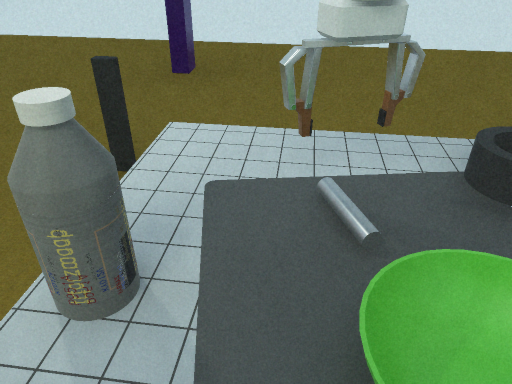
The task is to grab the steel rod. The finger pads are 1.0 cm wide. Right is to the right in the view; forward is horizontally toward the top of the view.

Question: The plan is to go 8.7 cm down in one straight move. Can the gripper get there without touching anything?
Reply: No.
